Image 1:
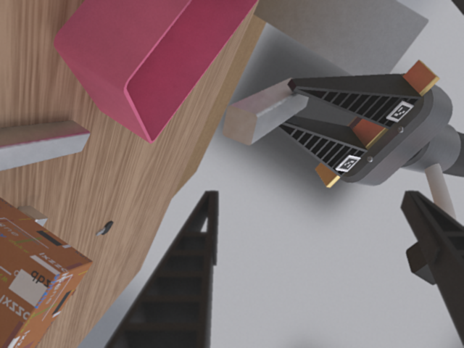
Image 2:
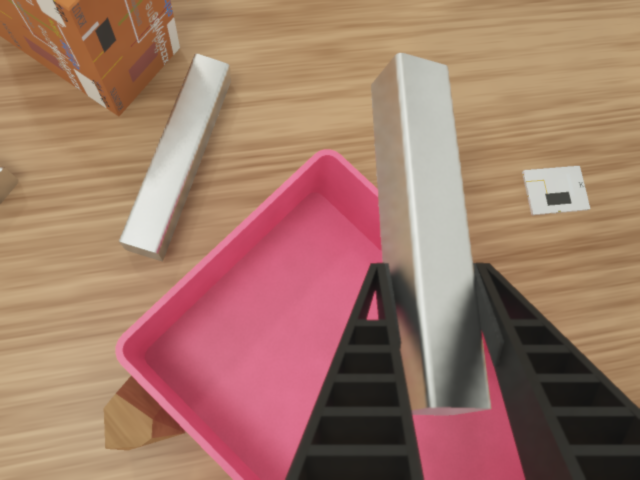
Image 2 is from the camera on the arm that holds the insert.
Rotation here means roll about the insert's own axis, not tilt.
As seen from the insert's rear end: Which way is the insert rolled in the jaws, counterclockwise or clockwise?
clockwise
